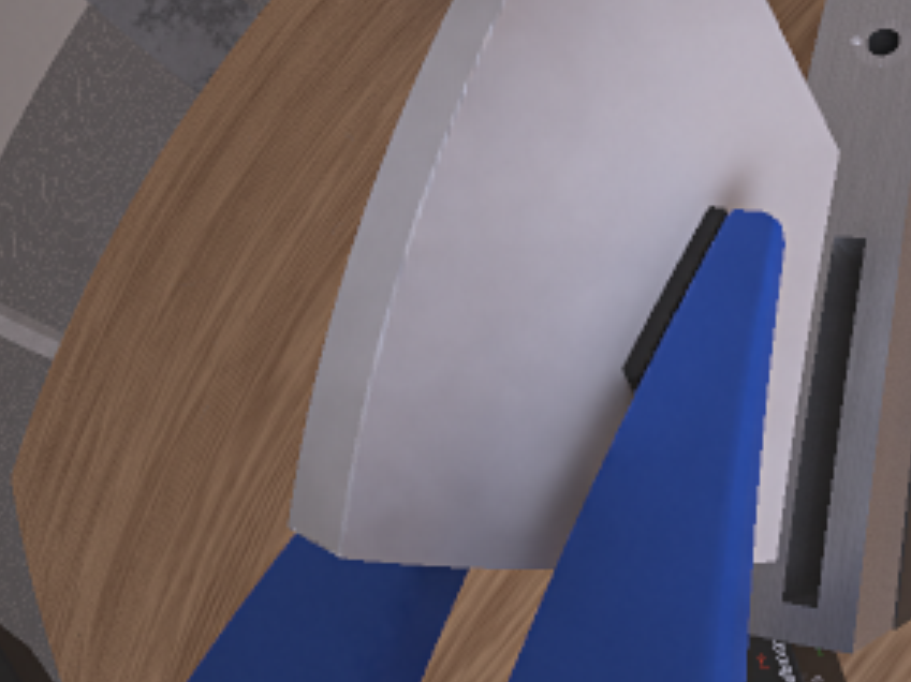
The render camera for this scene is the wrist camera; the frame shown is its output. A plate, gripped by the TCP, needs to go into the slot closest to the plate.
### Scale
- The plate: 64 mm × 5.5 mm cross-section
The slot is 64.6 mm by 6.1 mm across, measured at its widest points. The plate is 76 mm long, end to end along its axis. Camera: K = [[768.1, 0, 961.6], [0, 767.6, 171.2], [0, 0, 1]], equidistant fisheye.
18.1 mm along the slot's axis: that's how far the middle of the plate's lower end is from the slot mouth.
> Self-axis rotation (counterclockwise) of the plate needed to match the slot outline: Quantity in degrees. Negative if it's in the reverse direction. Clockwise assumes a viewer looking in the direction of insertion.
0
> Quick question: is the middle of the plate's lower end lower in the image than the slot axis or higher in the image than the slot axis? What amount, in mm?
higher, 8 mm
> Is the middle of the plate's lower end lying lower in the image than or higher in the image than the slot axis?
higher
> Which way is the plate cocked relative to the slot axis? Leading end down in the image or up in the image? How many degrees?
0°
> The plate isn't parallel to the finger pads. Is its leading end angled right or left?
right
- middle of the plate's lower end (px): (789, 343)
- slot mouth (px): (823, 416)
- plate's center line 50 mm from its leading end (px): (628, 206)
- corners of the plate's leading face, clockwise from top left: (808, 150), (839, 151), (776, 561), (740, 554)
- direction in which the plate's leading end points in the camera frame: [0.09, 0.44, 0.89]
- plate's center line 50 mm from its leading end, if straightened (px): (627, 206)
